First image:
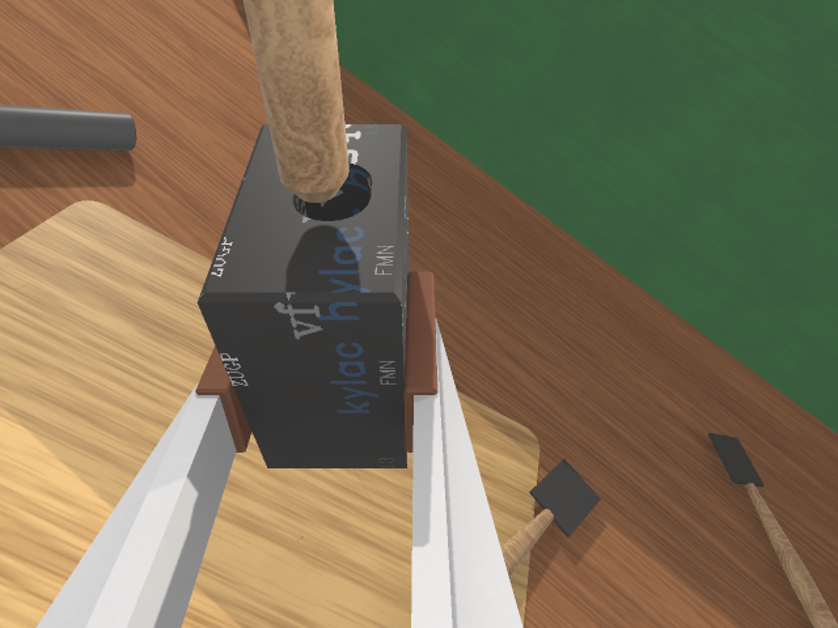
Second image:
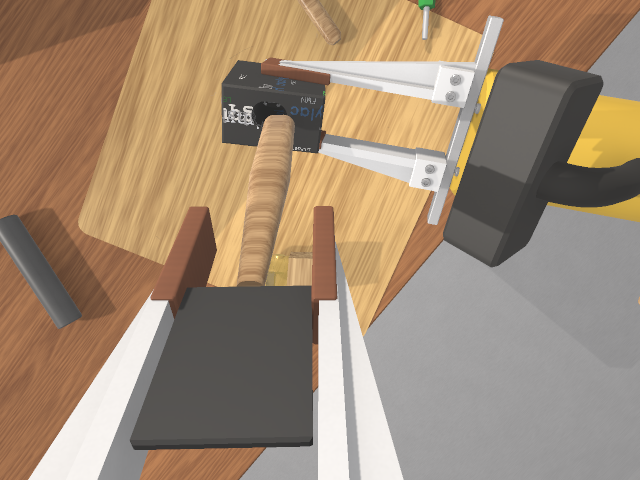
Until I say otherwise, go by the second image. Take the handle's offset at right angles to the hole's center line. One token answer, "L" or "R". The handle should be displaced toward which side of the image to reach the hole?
L

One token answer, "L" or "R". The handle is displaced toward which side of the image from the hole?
R

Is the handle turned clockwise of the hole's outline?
No.
